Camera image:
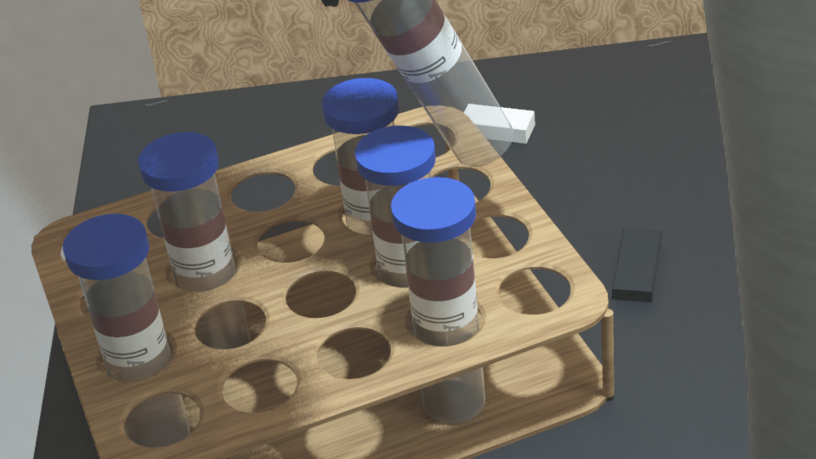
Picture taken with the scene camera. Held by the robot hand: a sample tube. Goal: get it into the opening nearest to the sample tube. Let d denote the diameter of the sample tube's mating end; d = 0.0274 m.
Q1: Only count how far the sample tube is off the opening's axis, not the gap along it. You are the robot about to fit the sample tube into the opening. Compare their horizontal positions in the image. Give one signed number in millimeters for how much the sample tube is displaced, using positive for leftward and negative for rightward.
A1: +1 mm

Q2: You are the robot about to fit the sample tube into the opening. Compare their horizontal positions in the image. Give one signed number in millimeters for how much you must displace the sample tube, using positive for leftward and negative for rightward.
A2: -1 mm

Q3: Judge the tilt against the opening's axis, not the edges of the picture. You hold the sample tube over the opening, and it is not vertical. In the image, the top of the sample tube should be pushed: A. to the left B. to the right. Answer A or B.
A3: B

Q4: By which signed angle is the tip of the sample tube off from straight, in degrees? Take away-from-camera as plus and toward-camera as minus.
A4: +9°

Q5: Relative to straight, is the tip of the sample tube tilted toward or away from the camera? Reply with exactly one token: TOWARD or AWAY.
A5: AWAY

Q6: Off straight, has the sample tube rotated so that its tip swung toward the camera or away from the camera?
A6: Away from the camera

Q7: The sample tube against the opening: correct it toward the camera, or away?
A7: toward the camera
